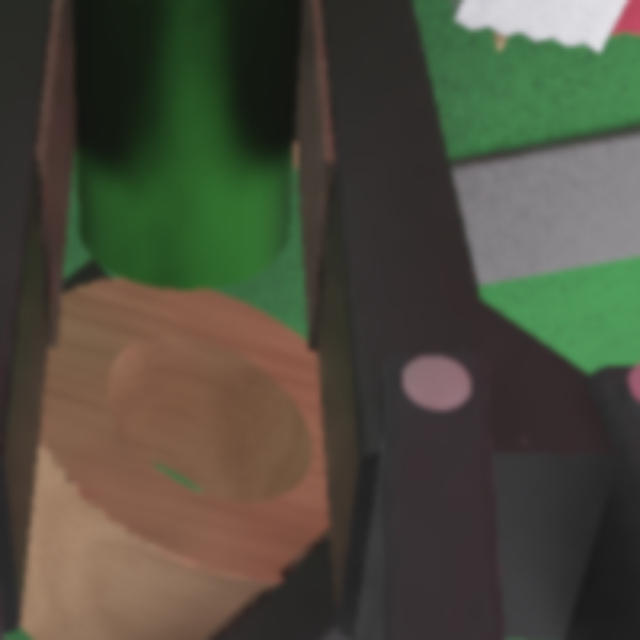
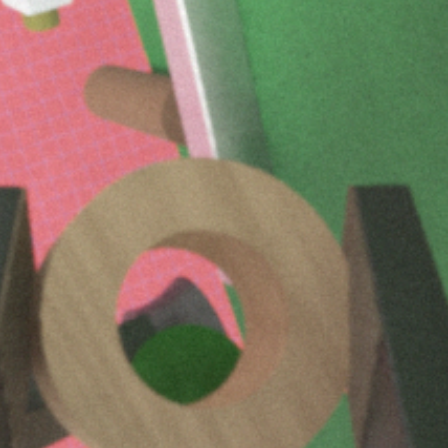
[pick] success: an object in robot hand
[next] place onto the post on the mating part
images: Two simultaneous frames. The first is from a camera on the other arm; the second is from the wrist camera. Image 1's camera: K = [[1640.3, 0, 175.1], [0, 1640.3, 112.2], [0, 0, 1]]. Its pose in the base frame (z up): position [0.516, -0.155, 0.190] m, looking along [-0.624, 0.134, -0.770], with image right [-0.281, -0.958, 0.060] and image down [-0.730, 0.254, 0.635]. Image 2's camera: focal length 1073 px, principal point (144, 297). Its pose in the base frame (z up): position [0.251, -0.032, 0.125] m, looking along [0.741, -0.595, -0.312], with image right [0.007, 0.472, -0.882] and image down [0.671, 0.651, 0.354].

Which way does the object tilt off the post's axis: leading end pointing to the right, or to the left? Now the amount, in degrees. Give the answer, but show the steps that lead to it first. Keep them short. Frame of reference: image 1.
Leading end at (211, 415)
20 mm back along its center line: (146, 533)
If it were straight, that would be at (208, 541)
The difference has a component of 62.1 px to the left
At about 8.56 px/mm, that's 62.1 / 8.56 = 7.3 mm
Its rear end leans asin(7.3 / 20) = 21° that way, so its leading end points to the right
Answer: Right, 21°

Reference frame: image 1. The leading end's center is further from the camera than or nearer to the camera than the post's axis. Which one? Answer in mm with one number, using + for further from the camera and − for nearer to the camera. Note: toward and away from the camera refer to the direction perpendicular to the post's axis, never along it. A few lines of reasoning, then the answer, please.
Image 1: leading end at (211, 415), post at (184, 223)
Image 2: leading end at (169, 327), post at (192, 383)
Let g be the gap along the axis, d the offset away from image 1's camera, and s the offset to the right in image 1
s ≈ 3.3 mm
In image 1 it looks 21.0 mm out along the axis: 0.8 g - 0.6 d + 0.01 s = 21.0
In image 2 it looks 7.6 mm out along the axis: 0.34 g + 0.65 d + 0.68 s = 7.6
Solving: g = 23.3 mm, d = -3.9 mm
Answer: -3.9

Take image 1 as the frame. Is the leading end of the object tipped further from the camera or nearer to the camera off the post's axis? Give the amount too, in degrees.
Further, 1°
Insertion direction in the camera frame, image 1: [0.01, -0.84, -0.54]
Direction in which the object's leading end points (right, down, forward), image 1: [0.37, -0.78, -0.50]
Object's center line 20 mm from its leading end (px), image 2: (203, 319)
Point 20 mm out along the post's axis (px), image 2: (200, 340)
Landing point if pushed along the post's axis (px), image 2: (163, 378)
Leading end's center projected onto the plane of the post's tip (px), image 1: (215, 246)
